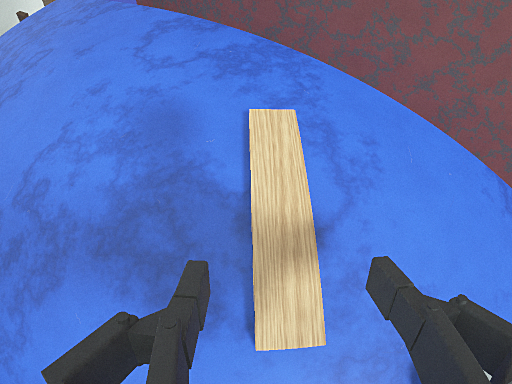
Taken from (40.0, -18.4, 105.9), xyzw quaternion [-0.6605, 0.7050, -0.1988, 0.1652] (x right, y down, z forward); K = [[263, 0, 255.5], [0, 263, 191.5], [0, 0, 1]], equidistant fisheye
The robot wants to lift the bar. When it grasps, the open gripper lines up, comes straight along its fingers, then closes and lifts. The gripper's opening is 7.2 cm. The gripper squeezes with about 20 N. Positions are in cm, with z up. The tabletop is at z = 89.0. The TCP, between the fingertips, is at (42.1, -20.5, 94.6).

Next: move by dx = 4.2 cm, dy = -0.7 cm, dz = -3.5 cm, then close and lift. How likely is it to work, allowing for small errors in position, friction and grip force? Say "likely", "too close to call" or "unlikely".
too close to call
